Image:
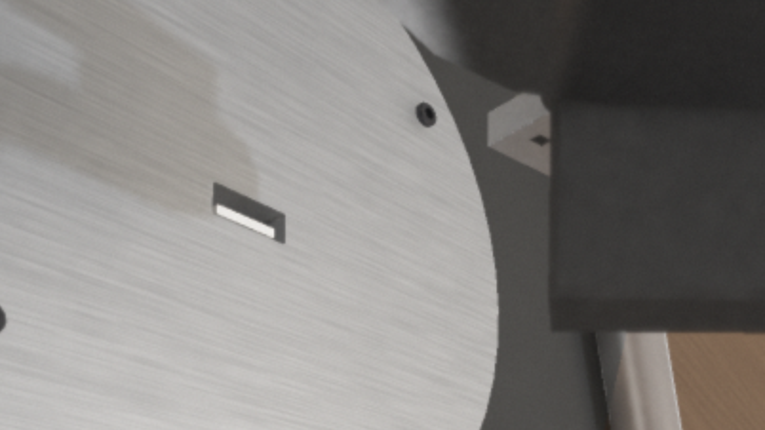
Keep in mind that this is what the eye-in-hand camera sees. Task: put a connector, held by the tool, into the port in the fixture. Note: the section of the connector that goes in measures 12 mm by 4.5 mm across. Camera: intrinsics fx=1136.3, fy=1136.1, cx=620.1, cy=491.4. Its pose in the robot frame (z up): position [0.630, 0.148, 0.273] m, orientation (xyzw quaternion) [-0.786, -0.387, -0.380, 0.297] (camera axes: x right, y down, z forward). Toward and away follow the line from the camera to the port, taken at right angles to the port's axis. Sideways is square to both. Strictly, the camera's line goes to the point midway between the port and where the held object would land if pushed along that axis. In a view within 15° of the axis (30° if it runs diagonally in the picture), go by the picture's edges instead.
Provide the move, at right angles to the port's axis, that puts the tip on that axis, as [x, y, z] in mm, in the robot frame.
[-6.4, -0.6, 0.0]
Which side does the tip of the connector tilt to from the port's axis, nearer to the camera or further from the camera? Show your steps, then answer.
If it were straight, the connector would be seen about 58° from end-on
It's seen about 49° from end-on
Its tail end leans 58 - 49 = 9° nearer to the camera, so its tip points further from the camera
Answer: Further
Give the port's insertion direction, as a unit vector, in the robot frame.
[0.00, 0.00, -1.00]
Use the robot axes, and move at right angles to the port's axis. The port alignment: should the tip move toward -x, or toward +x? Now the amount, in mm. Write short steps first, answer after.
Move toward the bottom of the picture ≈ -6.4 mm, along [1.00, -0.06, 0.00]
Move further from the camera ≈ -1.0 mm, along [0.06, 1.00, 0.00]
x: -6.4 × 1.0 + -1.0 × 0.06 = -6.5 mm
Answer: -x, 6.5 mm
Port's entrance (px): (250, 213)
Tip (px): (524, 148)
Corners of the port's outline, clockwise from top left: (213, 180), (285, 214), (285, 245), (212, 213)
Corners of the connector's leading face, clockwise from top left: (487, 112), (560, 149), (560, 182), (486, 146)
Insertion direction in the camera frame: [-0.83, 0.17, 0.54]
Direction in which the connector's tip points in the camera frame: [-0.73, 0.15, 0.67]
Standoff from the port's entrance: 45.1 mm
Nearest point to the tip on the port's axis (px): (498, 98)
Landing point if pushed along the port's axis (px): (276, 254)
